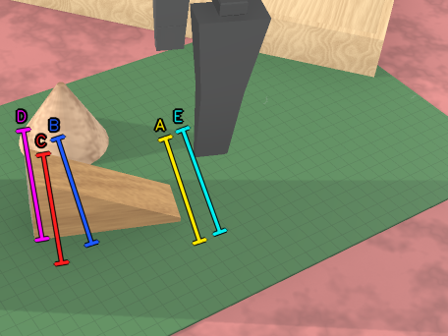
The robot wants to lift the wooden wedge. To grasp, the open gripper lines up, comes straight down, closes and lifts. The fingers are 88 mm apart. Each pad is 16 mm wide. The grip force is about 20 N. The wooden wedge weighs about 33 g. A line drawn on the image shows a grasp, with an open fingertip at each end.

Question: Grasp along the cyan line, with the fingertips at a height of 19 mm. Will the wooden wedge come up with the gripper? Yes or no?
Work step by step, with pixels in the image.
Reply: Open fingertips: (182, 129) and (219, 232)
Way in: clear.
Between the pads: nothing. They close 38 mm to the side of it.
Answer: No
